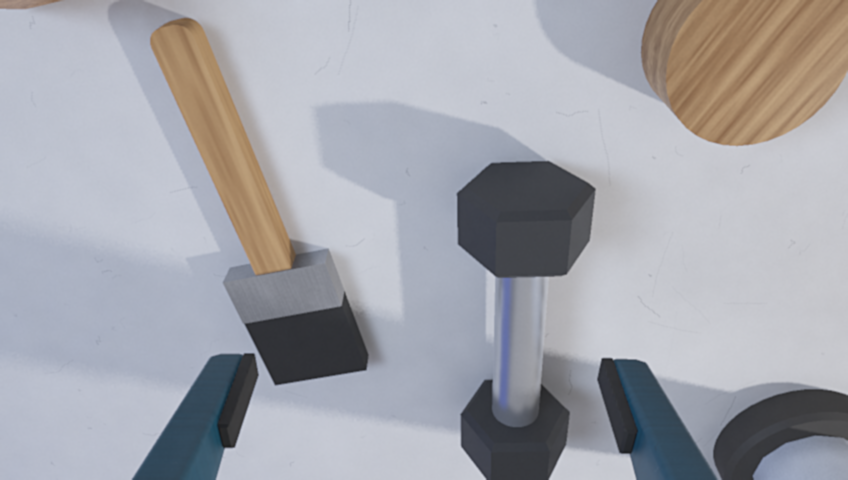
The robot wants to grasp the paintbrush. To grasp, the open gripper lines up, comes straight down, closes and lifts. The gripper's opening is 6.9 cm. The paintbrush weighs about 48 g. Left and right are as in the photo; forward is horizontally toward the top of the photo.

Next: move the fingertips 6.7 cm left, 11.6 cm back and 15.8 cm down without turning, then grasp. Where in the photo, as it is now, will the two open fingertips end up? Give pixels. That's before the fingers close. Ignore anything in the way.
(231, 314) and (366, 316)

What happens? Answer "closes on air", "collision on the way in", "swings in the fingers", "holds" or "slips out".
holds

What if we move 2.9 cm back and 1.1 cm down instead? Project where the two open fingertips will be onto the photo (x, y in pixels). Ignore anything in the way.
(285, 421) and (570, 425)

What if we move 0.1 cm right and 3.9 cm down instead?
(296, 255) and (566, 258)
